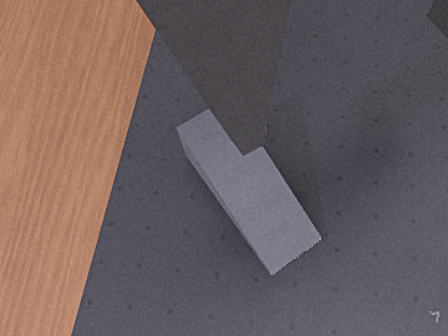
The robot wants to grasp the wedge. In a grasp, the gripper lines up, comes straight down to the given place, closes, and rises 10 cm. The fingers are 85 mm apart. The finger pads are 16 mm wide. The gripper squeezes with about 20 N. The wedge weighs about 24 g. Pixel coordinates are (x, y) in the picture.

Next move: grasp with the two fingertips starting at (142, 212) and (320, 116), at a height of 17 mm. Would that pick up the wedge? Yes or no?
Yes
